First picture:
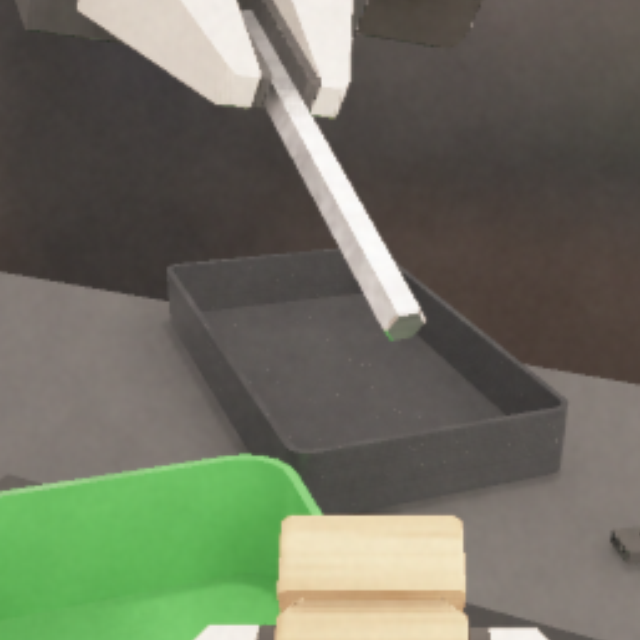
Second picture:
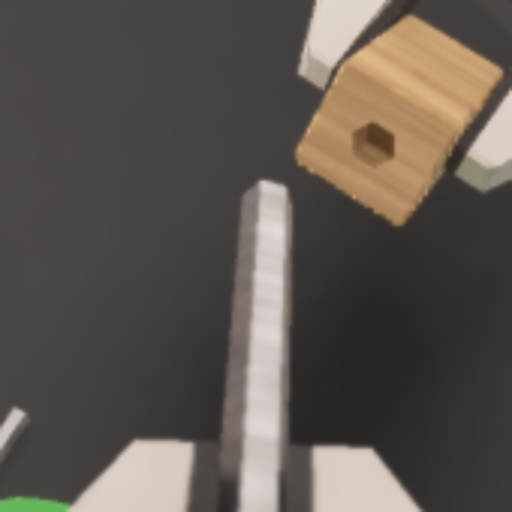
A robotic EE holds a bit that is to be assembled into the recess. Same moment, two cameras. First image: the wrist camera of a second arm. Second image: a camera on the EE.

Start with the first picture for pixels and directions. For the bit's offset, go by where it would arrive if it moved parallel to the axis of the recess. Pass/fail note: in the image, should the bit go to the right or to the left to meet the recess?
To the left
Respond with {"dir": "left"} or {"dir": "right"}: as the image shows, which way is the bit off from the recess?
{"dir": "right"}
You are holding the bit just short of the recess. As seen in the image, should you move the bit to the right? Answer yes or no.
No
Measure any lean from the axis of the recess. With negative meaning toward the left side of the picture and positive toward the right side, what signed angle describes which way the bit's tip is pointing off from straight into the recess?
+22°
